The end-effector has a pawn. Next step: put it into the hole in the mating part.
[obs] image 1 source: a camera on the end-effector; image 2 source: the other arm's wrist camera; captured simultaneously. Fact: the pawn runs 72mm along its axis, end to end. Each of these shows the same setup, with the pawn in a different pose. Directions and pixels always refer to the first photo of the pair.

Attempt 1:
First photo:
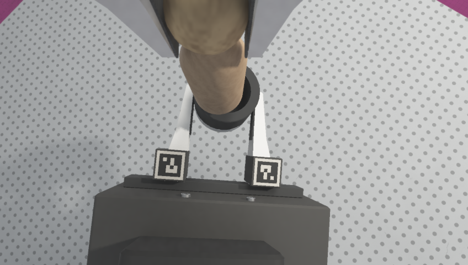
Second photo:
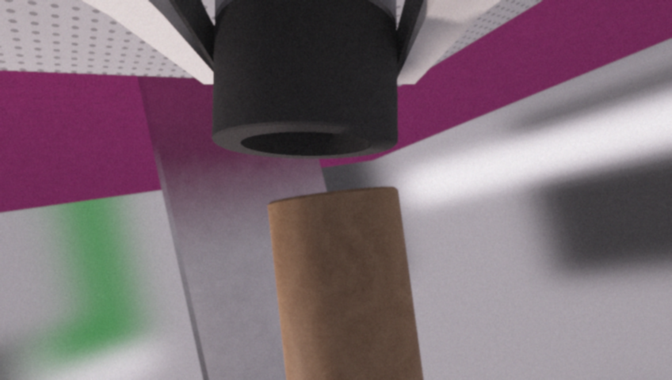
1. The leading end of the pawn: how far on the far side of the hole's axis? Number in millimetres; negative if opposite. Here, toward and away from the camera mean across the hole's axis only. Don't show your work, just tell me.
-5.9
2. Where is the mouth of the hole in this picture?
(227, 89)

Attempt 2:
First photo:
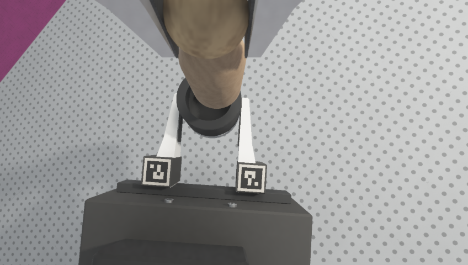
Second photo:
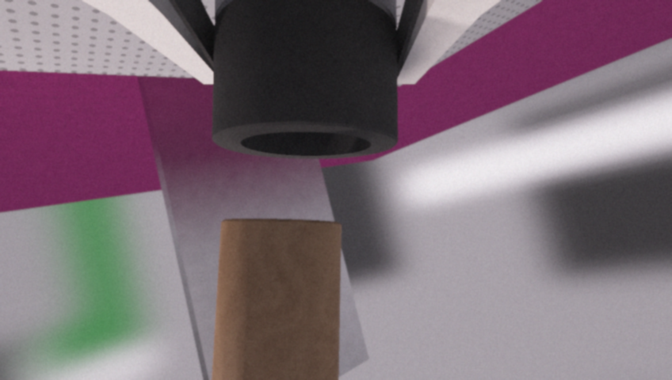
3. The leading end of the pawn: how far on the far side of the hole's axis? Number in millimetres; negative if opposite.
0.6
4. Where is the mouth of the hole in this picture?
(208, 97)
